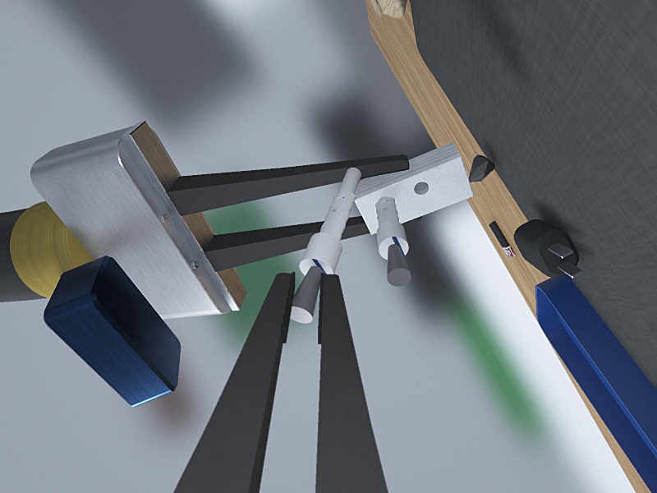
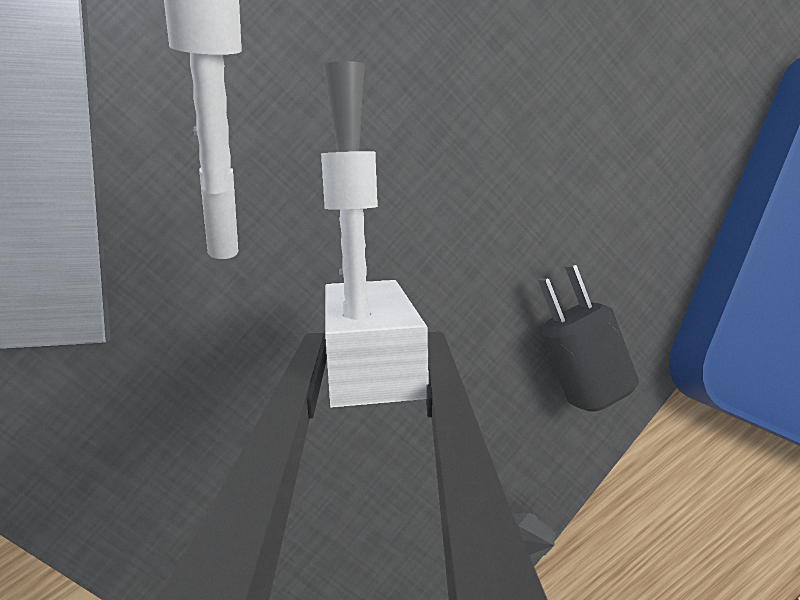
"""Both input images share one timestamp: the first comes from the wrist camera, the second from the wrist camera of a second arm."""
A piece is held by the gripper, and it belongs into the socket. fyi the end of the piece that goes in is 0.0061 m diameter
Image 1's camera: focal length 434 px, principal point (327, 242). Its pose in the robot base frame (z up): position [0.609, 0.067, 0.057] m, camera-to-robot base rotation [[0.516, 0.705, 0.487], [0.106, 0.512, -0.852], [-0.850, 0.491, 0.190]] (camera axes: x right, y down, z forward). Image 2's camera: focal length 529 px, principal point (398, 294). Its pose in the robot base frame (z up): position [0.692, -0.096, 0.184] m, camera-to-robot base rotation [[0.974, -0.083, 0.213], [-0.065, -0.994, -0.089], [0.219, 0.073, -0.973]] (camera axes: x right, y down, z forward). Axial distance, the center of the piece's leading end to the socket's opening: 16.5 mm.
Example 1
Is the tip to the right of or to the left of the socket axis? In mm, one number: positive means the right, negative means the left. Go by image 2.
-29

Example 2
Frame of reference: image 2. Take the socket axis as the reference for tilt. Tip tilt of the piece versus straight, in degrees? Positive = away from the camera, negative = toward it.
+20°

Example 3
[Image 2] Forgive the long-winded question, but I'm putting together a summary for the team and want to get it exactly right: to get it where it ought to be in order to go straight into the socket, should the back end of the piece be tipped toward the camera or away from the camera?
Away

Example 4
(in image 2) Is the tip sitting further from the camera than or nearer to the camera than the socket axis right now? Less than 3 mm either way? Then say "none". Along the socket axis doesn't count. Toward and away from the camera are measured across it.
nearer

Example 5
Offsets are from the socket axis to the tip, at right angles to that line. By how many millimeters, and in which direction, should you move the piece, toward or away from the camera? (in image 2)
20 mm away from the camera

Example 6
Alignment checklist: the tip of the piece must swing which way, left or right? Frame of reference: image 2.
right
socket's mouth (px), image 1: (421, 188)
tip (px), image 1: (354, 173)
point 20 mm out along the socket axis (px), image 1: (429, 211)
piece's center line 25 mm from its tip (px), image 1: (337, 216)
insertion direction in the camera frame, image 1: [0.01, -0.58, 0.82]
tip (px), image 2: (223, 252)
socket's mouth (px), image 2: (353, 297)
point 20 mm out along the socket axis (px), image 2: (348, 221)
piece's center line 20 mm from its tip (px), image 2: (215, 159)
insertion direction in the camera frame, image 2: [0.03, 0.97, 0.22]
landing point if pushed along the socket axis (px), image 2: (231, 328)
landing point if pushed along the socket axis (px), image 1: (352, 156)
